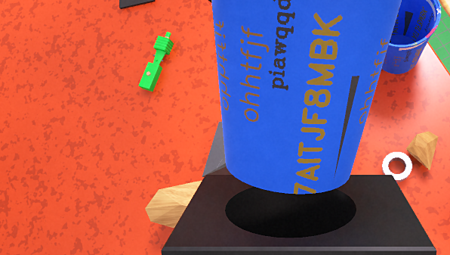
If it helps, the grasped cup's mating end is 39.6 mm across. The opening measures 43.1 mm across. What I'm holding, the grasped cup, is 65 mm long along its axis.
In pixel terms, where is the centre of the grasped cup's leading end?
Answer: [288, 164]
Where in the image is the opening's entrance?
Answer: [290, 205]
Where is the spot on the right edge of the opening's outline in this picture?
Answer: [355, 205]
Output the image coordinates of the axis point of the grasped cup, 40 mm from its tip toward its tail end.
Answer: [301, 33]
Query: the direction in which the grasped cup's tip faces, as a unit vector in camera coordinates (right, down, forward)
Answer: [-0.10, 0.90, 0.42]
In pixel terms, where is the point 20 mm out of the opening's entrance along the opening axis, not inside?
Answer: [290, 147]
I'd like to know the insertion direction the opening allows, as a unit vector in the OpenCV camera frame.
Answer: [0.00, 0.93, 0.36]
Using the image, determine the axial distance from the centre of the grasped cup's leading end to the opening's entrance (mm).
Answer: 14.4 mm
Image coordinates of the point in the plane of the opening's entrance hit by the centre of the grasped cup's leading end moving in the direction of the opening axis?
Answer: [288, 205]
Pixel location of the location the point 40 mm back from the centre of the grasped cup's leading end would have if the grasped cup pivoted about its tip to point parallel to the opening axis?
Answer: [287, 32]
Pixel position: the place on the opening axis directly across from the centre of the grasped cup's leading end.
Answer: [290, 164]
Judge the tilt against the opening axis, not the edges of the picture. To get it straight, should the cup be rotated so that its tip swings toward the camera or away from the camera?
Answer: Toward the camera
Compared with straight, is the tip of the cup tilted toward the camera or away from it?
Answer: The tip is tilted 4° away from the camera.
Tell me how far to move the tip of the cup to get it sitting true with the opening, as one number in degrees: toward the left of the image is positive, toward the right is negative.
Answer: -6°
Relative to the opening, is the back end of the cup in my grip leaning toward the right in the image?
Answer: Yes
